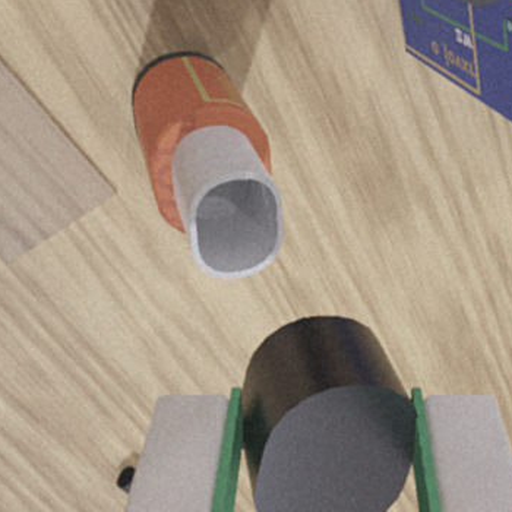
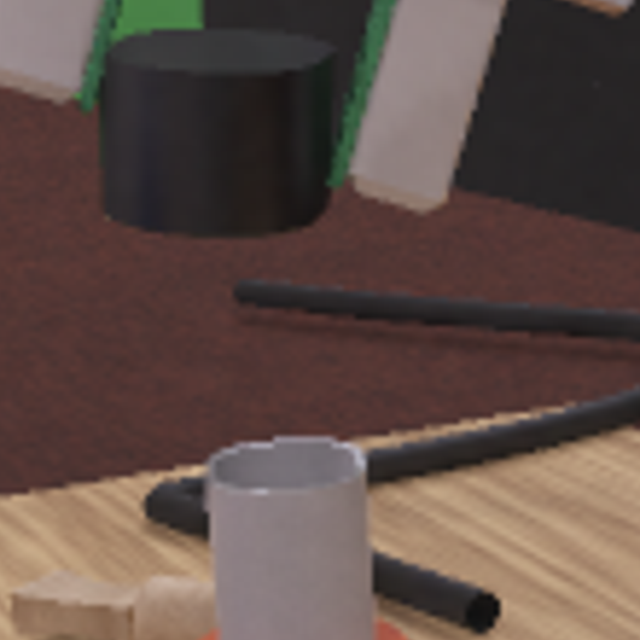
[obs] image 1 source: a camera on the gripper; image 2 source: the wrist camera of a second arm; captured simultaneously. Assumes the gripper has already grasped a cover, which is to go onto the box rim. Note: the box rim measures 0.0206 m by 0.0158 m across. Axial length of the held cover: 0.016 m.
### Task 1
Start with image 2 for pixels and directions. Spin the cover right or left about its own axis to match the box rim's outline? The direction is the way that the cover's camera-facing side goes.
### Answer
right
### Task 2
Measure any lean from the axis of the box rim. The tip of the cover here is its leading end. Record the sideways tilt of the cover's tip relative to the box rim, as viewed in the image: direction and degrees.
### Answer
Left, 5°
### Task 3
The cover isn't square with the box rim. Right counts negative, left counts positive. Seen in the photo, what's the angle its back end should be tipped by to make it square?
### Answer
5°
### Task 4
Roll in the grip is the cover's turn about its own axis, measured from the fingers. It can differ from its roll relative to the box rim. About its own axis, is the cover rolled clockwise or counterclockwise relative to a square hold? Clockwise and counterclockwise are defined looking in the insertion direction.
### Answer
clockwise
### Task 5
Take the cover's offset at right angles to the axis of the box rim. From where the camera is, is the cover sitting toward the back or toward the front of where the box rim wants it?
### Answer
back
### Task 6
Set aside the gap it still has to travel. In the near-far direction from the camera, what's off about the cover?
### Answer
It's too far from the camera.
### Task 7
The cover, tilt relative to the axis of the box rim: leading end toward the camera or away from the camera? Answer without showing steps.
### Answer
away
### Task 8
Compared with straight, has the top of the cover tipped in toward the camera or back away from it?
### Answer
It has tipped 4 degrees in toward the camera.
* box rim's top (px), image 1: x=237, y=227
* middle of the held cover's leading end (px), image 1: x=311, y=387
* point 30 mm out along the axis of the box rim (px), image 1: x=290, y=342
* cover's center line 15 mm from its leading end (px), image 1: x=337, y=462
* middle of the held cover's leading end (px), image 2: x=217, y=209
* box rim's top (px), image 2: x=285, y=465
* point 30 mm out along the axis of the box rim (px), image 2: x=264, y=154
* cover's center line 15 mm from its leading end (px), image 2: x=218, y=56
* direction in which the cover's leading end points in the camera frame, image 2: [-0.04, 0.90, 0.43]
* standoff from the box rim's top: 22.7 mm
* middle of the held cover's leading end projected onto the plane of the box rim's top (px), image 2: x=234, y=428
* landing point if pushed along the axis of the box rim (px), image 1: x=270, y=299
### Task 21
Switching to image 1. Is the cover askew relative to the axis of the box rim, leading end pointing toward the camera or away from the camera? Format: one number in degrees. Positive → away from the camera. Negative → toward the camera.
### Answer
+5
